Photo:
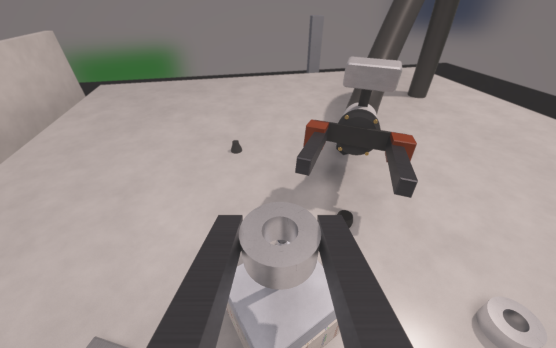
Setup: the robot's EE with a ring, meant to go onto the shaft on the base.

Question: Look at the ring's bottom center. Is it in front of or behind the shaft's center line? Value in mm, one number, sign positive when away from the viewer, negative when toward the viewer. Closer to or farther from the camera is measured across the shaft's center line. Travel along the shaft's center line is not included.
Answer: -16
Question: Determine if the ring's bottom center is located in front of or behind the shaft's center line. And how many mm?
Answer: 16 mm in front
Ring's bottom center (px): [280, 253]
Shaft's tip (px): [282, 238]
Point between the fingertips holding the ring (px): [280, 227]
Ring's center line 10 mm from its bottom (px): [280, 242]
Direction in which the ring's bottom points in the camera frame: [0.00, 0.79, 0.61]
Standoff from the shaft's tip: 8 mm
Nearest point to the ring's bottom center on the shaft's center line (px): [282, 230]
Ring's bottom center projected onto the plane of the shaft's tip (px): [280, 261]
